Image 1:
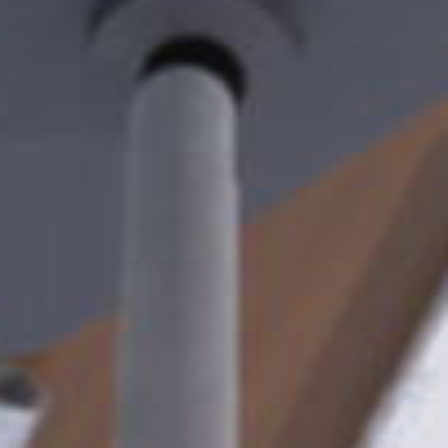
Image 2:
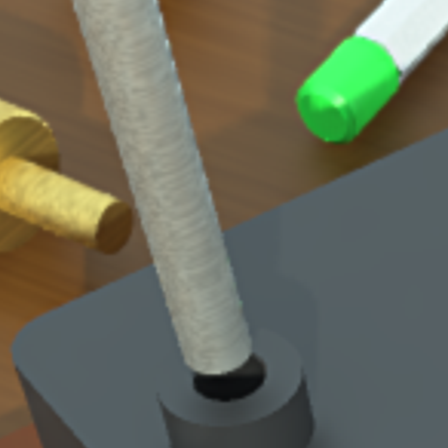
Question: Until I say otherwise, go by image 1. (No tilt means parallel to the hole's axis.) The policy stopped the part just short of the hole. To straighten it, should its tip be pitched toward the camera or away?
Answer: Its tip should be pitched away from the camera.
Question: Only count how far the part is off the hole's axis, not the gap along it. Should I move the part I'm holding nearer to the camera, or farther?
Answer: I should move it nearer.
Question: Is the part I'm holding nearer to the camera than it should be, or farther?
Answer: It's farther than it should be.
